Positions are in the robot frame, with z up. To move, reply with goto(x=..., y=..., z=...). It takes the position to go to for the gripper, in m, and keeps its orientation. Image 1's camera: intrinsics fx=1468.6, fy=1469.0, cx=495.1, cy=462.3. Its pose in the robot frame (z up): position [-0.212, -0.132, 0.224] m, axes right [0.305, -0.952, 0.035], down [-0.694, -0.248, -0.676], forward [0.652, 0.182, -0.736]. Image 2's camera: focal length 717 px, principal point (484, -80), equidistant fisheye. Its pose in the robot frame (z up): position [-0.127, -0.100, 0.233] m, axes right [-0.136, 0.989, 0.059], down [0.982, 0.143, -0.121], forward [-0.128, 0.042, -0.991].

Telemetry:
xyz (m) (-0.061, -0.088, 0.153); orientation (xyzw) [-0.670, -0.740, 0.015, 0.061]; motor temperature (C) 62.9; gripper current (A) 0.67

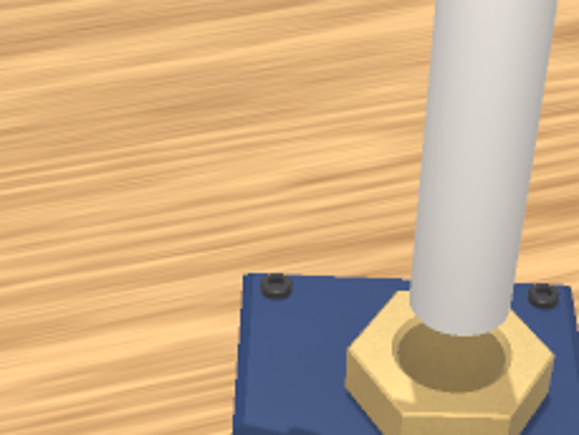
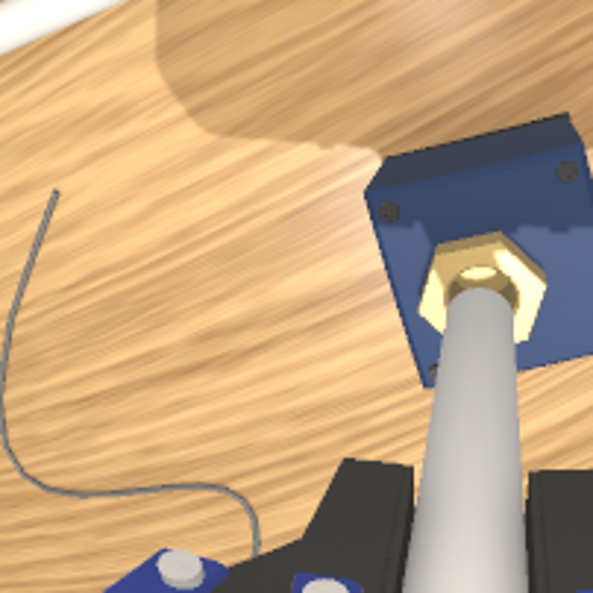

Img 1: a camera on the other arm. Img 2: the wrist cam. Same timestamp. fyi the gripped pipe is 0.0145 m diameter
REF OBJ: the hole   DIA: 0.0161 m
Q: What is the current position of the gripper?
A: (-0.061, -0.088, 0.153)
